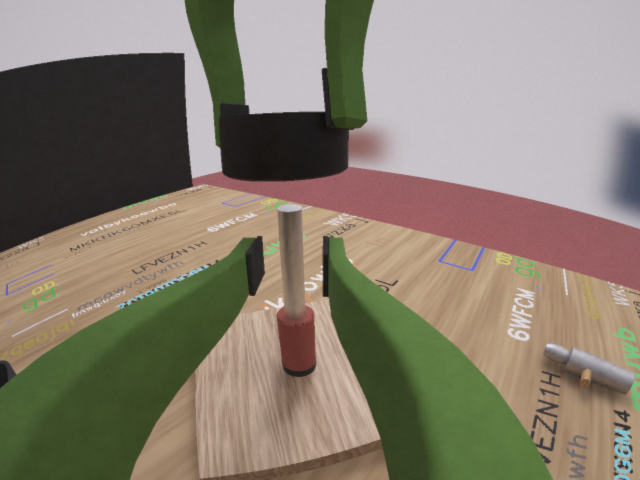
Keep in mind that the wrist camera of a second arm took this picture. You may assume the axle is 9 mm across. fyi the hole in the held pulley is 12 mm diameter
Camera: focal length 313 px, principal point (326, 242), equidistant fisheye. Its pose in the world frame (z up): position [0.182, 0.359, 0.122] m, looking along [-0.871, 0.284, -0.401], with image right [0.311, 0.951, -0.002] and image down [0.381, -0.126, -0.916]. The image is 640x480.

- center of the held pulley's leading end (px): (285, 168)
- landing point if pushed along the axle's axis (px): (287, 212)
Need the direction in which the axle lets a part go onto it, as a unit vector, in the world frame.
[0.00, 0.00, -1.00]
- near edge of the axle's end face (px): (289, 211)
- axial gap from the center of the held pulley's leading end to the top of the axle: 15.5 mm
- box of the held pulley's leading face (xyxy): [222, 159, 348, 182]
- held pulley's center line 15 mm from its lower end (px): (283, 123)
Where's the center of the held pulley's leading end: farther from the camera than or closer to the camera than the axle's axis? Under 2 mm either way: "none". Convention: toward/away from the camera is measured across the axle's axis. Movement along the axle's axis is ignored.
closer
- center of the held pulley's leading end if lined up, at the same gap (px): (287, 165)
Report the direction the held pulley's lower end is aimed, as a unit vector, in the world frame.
[0.00, 0.00, -1.00]
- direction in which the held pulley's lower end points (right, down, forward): [0.00, 0.92, 0.40]
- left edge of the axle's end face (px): (277, 208)
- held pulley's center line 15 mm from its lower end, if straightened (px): (283, 123)
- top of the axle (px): (289, 207)
